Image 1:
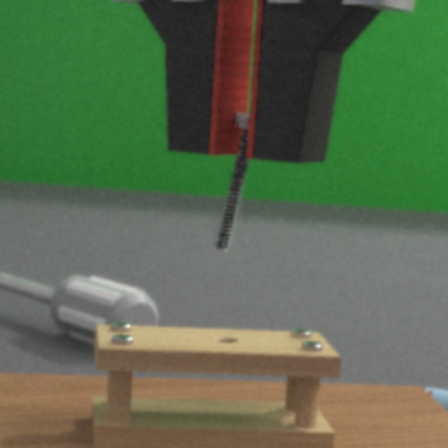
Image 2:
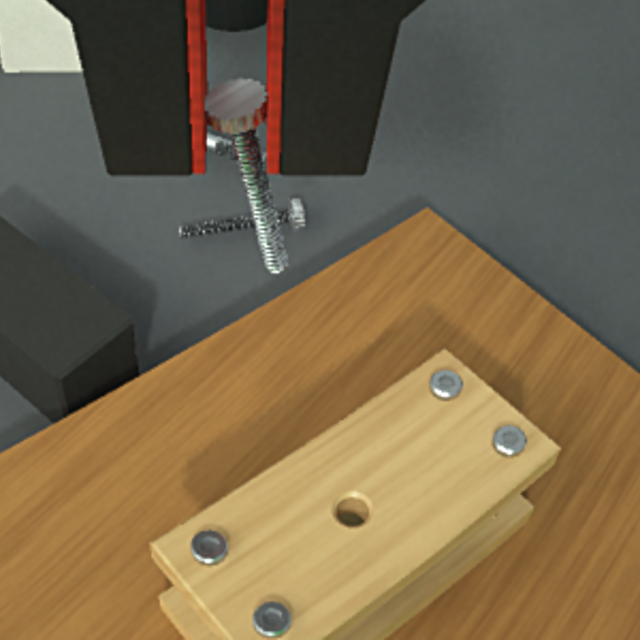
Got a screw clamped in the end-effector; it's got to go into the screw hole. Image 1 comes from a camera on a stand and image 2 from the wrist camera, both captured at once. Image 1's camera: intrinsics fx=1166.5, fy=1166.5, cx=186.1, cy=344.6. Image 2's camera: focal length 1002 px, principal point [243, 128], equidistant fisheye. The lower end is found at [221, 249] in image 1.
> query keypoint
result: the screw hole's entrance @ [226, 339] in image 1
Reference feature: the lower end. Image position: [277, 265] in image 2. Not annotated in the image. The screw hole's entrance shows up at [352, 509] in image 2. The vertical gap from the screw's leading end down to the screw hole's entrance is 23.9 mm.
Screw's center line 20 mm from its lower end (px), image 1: [244, 151]
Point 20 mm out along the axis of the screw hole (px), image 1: [232, 251]
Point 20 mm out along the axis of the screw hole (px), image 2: [367, 426]
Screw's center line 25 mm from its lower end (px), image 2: [238, 111]
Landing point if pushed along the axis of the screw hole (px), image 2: [273, 377]
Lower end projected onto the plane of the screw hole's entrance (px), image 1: [214, 364]
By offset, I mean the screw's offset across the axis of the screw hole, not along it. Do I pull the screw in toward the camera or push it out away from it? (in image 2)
Pull it in toward the camera, 21 mm.
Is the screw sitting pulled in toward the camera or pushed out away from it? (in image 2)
Pushed out away from the camera, 21 mm.
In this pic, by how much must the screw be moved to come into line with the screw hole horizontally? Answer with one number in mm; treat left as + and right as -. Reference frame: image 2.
-13 mm
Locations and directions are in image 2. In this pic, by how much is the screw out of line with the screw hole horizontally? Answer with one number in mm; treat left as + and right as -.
+13 mm
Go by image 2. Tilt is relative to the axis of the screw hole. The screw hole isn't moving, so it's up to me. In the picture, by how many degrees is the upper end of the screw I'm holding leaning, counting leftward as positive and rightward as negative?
11°
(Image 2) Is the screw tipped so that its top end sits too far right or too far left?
left
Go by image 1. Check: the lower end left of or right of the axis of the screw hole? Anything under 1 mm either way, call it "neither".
Left
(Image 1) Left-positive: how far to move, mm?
-2 mm
